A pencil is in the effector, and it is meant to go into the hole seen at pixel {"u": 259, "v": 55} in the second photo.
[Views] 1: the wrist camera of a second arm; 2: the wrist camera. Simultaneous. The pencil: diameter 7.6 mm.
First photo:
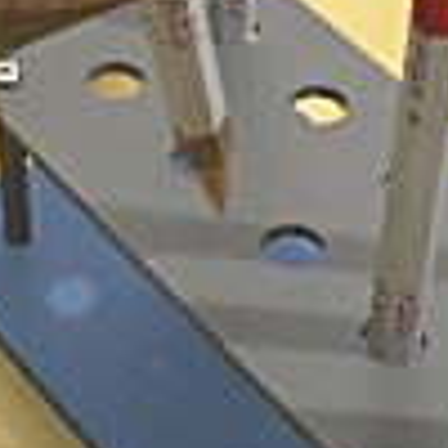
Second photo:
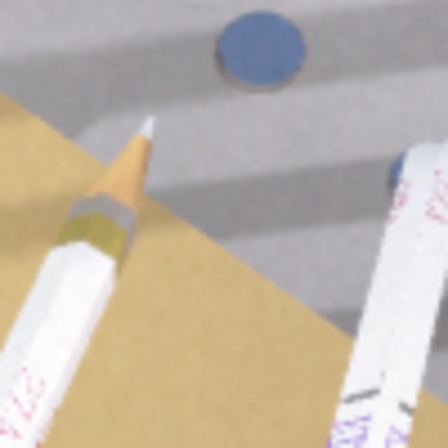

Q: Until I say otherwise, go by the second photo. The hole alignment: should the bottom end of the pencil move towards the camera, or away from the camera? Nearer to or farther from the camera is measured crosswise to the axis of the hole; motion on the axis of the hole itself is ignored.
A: towards
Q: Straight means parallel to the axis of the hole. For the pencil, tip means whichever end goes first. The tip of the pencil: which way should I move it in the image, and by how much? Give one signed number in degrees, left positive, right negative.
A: 2.6°
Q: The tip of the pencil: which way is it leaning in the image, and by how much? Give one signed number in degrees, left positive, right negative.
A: -2.6°
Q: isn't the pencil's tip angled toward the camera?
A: yes
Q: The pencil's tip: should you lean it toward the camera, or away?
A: away
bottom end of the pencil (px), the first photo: [222, 216]
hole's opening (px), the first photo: [292, 245]
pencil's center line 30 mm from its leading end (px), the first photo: [188, 75]
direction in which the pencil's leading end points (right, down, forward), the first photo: [0.15, 0.51, 0.84]
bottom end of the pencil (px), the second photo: [153, 118]
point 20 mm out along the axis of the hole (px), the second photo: [221, 157]
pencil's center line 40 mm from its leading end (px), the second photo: [18, 403]
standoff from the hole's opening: 6.1 mm
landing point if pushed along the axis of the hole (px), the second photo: [165, 88]
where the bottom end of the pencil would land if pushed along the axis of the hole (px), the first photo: [221, 247]
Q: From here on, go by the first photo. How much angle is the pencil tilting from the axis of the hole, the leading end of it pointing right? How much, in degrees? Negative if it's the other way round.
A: 9.5
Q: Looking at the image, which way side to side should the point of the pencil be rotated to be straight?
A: Left
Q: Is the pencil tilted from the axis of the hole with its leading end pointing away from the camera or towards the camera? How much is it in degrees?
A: away, 10.1 deg
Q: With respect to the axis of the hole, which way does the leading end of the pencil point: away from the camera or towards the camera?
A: away
